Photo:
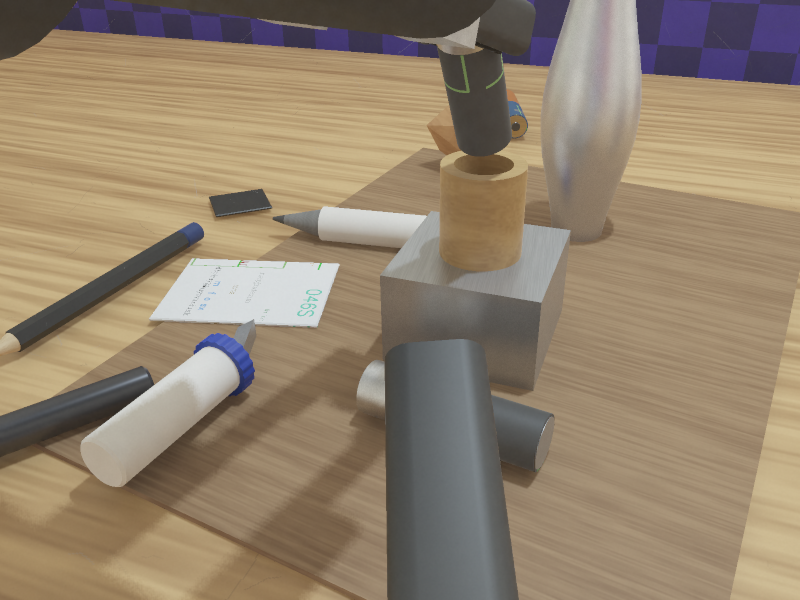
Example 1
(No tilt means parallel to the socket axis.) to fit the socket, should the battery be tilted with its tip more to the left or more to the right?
left

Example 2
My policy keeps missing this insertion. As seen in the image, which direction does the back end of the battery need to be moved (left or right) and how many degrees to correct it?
Right, 9 degrees

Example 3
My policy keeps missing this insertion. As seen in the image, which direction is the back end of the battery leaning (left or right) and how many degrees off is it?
Left, 9 degrees

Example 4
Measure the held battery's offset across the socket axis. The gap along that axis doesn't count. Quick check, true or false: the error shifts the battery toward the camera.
True

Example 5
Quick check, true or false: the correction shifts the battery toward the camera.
False

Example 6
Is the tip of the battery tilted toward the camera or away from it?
away

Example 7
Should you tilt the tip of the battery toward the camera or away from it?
toward
